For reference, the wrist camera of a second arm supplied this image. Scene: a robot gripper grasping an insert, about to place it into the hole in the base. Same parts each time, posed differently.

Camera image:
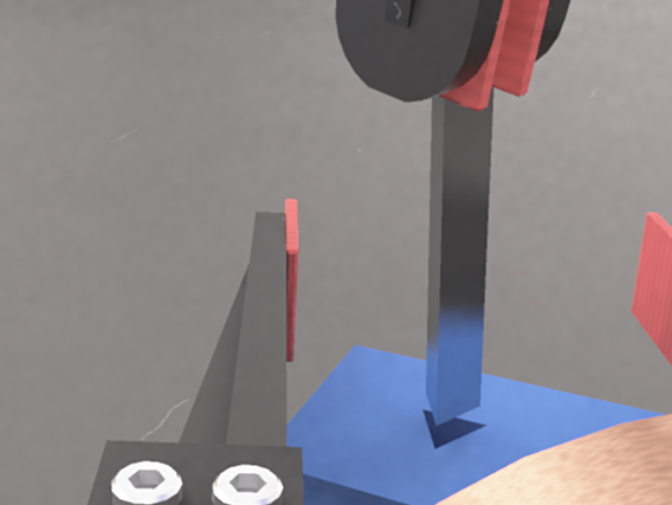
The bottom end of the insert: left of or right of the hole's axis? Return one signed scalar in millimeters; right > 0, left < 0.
-0.2
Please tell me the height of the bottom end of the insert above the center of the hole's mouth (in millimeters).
2.9 mm

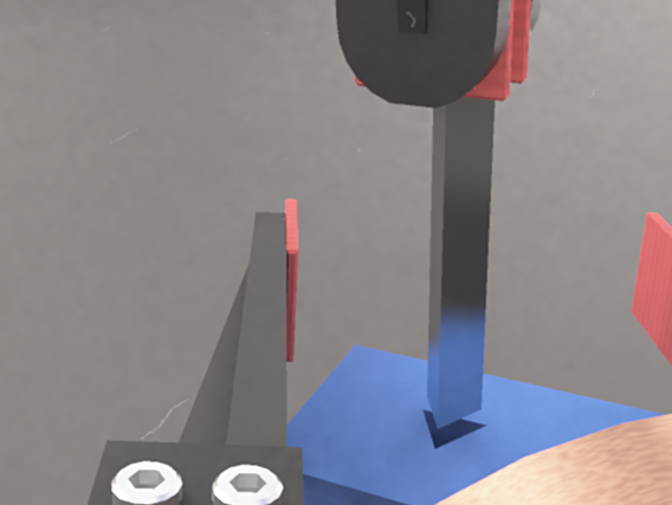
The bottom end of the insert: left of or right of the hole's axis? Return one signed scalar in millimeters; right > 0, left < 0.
0.0
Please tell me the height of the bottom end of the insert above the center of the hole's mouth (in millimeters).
2.5 mm

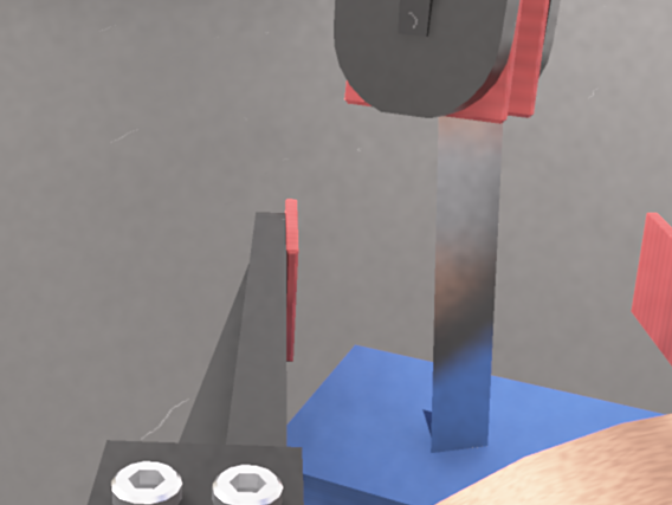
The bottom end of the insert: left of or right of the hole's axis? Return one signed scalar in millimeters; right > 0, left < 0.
0.8
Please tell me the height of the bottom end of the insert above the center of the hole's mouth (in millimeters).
0.1 mm

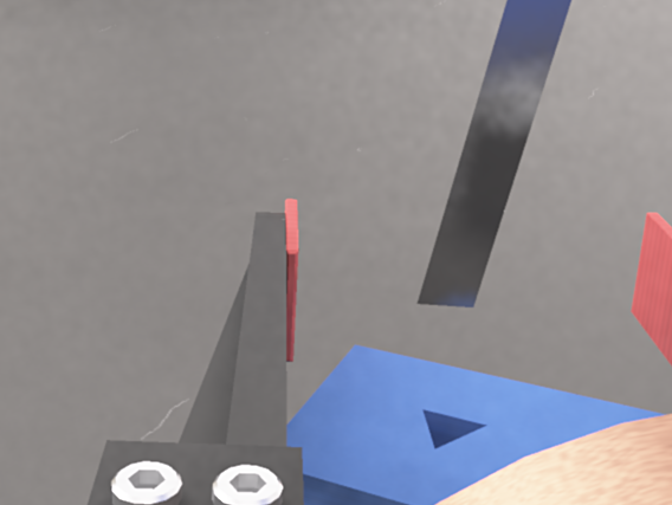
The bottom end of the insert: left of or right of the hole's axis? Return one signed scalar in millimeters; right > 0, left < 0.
-1.6
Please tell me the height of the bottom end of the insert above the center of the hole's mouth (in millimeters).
21.3 mm
